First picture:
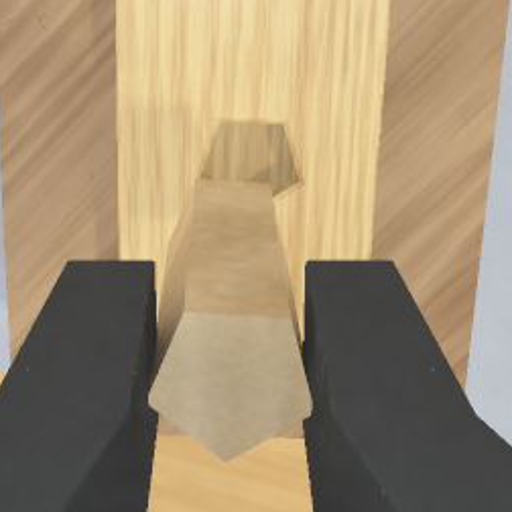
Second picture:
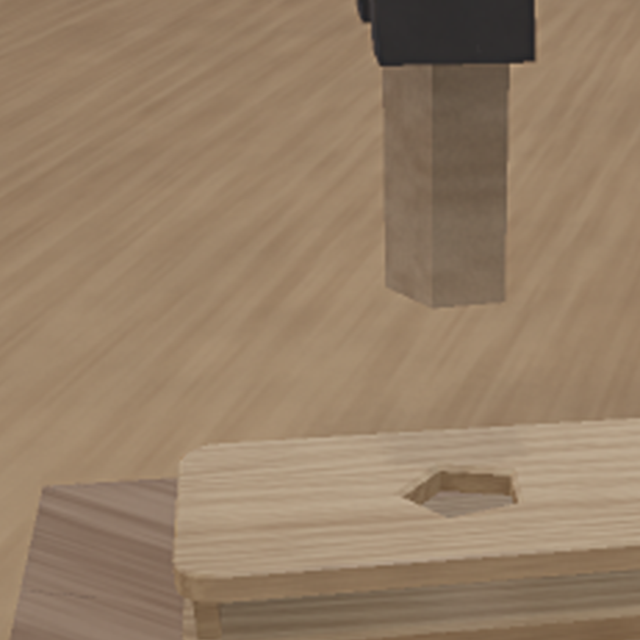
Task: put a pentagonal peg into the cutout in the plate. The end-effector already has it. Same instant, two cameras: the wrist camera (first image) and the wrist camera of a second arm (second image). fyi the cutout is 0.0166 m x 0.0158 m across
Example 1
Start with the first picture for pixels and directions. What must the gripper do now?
Tilt the pentagonal peg's rear end 3° further from the camera, pivoting on its tip. Roll it 3° anticlockwise, as seen from its rear end. Move the pentagonal peg 3.5 mm to the right. Then push it straight in.
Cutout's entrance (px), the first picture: [250, 165]
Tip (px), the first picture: [228, 229]
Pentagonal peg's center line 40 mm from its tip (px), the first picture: [231, 358]
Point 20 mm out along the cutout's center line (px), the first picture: [252, 208]
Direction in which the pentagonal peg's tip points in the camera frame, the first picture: [-0.01, -0.28, 0.96]
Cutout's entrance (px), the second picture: [464, 488]
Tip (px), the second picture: [450, 288]
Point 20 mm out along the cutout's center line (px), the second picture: [457, 354]
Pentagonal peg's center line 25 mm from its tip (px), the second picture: [451, 102]
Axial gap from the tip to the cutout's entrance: 28.0 mm
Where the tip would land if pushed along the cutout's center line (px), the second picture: [460, 478]
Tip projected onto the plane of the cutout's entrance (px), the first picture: [228, 166]
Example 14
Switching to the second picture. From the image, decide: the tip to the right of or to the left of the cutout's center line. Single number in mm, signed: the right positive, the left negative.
-0.4
